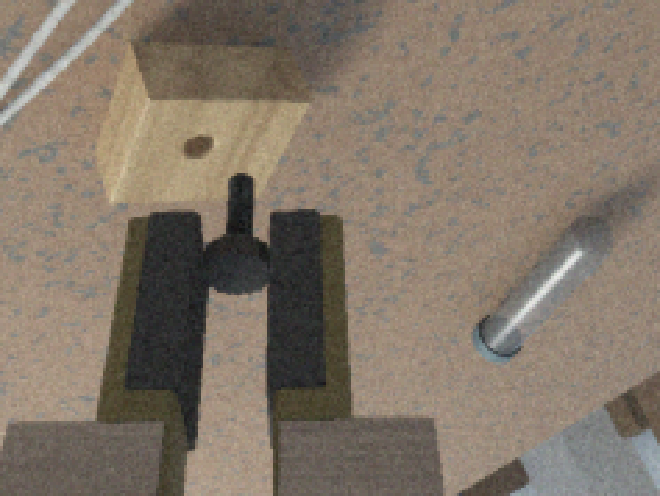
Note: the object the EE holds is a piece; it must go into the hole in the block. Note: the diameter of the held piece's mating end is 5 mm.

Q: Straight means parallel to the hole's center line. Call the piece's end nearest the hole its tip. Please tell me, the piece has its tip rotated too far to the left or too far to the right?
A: Too far to the right.
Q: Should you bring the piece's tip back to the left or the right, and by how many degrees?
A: The left, 17°
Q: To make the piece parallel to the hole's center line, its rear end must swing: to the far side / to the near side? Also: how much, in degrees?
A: 13° to the far side
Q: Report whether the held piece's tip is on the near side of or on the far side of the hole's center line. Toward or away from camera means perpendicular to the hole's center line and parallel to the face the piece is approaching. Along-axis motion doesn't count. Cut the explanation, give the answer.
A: far side
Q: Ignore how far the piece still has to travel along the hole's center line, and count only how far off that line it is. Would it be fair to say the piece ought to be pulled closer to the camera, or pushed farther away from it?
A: pulled
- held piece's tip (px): [242, 181]
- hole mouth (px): [199, 147]
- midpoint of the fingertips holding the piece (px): [238, 248]
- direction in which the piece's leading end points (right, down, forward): [-0.02, -0.73, 0.68]
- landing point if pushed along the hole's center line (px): [227, 142]
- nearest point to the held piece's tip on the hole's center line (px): [213, 186]
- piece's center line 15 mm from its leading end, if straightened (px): [266, 247]
